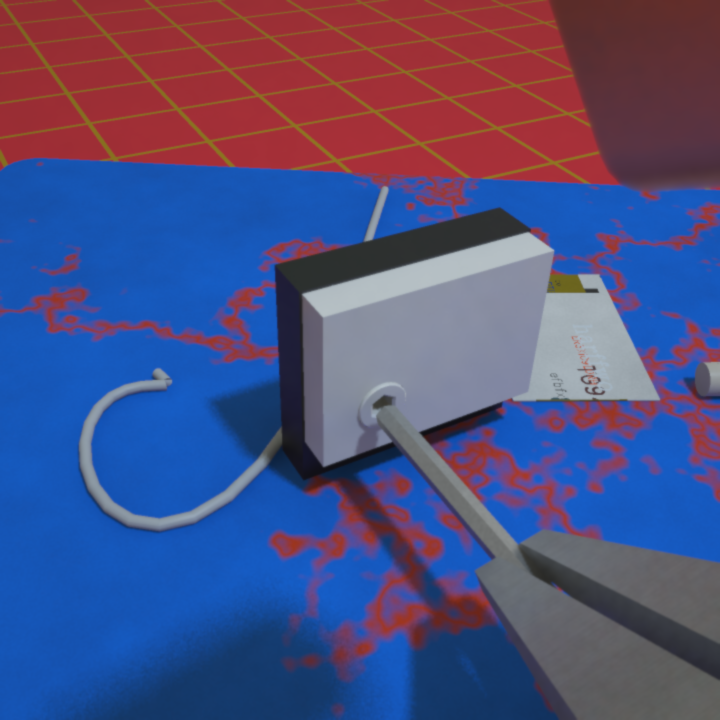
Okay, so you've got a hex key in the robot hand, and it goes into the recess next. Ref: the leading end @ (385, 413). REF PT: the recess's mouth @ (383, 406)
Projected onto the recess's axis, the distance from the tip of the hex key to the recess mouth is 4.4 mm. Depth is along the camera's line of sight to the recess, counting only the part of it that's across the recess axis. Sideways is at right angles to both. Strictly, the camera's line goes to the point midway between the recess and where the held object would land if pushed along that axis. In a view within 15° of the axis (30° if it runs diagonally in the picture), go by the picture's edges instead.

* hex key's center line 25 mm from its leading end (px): (431, 467)
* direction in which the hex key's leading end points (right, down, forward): [-0.48, -0.54, 0.69]
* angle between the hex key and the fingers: 28°
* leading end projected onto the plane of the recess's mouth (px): (377, 405)
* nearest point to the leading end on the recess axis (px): (391, 415)
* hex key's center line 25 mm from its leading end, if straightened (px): (431, 467)
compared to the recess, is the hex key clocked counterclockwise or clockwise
counterclockwise
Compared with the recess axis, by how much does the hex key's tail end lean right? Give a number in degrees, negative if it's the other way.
0
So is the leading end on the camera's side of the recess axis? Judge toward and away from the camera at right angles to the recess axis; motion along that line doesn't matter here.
yes
